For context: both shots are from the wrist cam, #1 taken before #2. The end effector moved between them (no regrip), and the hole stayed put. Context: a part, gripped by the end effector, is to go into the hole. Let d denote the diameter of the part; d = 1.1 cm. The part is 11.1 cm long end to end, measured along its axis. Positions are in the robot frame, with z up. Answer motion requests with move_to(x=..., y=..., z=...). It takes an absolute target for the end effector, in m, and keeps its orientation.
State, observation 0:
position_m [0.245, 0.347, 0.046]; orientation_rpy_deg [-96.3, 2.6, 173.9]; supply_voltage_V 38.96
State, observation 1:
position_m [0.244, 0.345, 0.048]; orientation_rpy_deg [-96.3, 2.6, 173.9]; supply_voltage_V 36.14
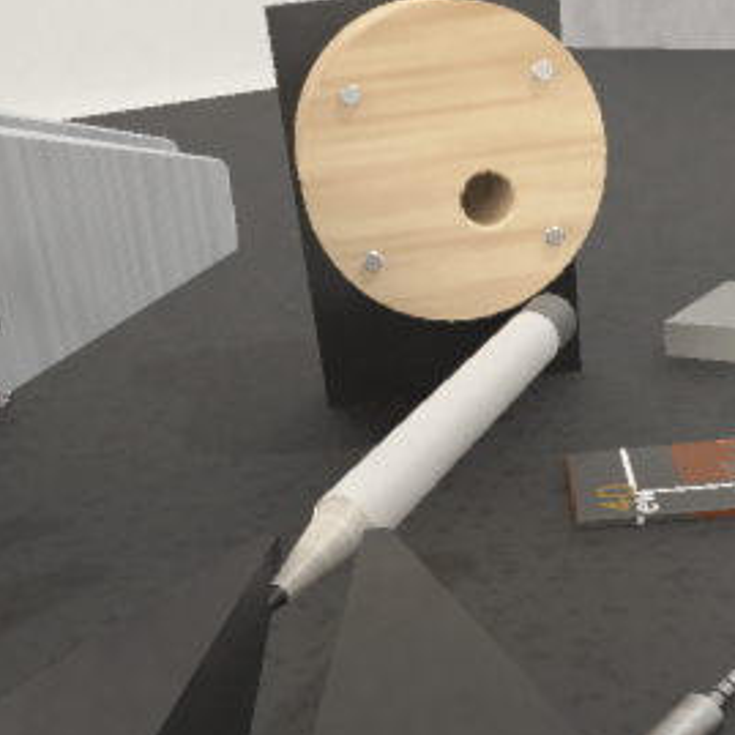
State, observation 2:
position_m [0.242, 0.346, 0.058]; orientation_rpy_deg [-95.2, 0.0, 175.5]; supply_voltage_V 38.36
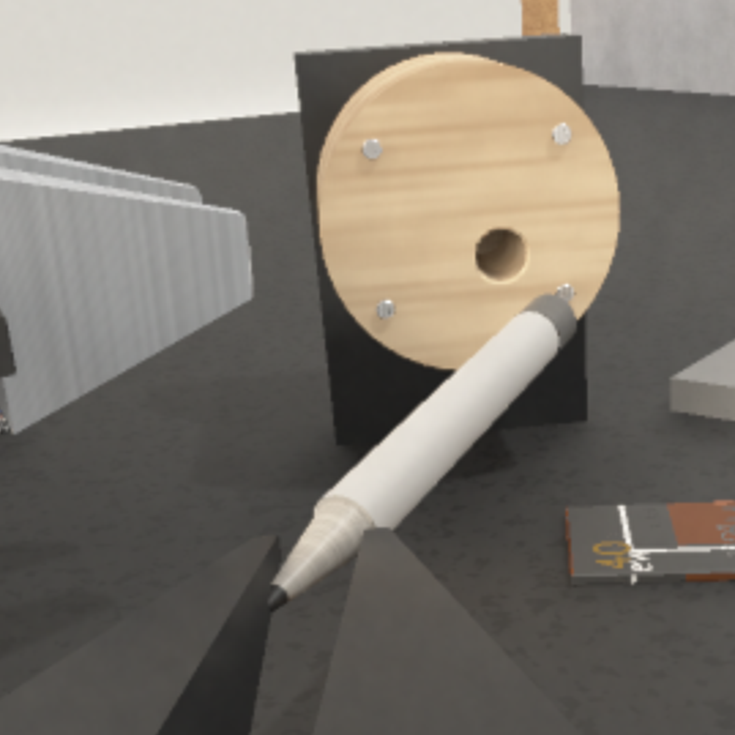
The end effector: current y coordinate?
0.346 m
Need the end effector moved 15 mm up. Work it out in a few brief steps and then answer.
Now at [0.242, 0.346, 0.058]
Move by [0.000, 0.000, 0.015]
x: 0.242 + 0.000 = 0.242
y: 0.346 + 0.000 = 0.346
z: 0.058 + 0.015 = 0.073
Answer: move_to(x=0.242, y=0.346, z=0.073)
